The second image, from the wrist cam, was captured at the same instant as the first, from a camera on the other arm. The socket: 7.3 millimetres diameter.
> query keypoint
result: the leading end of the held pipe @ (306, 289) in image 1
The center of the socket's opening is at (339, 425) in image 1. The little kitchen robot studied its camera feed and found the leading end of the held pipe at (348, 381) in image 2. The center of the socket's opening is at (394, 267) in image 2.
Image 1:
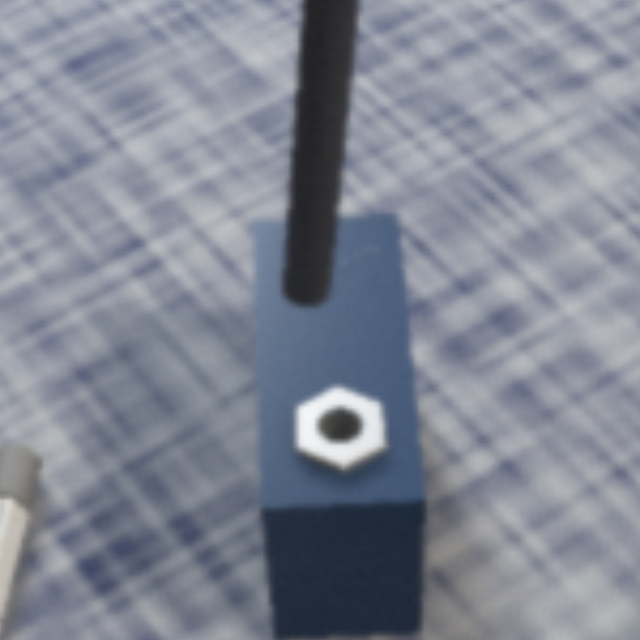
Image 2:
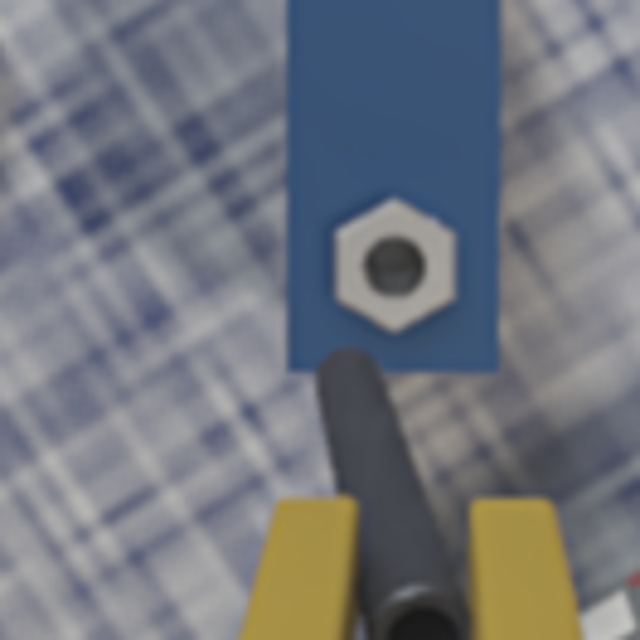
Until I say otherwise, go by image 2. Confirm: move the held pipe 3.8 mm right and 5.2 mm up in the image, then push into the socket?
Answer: No. Swing the held pipe's rear end 5.5° left, pivoting on its leading end. Then make that move, and slide it straight in.
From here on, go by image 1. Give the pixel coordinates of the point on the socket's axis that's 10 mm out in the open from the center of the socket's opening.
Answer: (338, 382)
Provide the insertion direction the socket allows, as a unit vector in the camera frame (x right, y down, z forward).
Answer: [0.06, 0.56, 0.83]
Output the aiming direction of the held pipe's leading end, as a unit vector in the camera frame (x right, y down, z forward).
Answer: [-0.04, 0.56, 0.83]
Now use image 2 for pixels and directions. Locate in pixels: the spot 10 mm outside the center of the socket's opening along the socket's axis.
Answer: (393, 281)
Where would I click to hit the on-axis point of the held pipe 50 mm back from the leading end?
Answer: (391, 532)
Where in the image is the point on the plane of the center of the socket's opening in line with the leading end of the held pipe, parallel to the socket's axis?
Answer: (360, 313)
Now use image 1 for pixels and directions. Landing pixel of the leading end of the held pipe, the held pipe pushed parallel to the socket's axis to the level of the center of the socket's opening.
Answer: (315, 454)
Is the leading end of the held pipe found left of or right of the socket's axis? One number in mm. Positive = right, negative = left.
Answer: -3.7
